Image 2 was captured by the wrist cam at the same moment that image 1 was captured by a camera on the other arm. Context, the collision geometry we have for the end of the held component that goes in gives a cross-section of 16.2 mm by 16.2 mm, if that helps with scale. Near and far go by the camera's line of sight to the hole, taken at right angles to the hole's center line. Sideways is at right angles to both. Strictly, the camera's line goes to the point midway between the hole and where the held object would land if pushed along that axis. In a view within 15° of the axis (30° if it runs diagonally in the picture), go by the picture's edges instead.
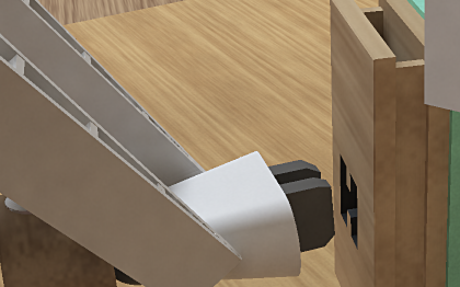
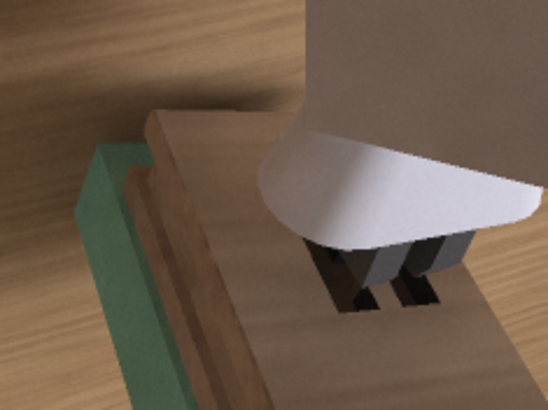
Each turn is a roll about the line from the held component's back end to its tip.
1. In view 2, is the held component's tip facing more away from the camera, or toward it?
away
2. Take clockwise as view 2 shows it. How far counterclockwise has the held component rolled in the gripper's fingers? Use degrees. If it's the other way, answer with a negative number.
-0.2
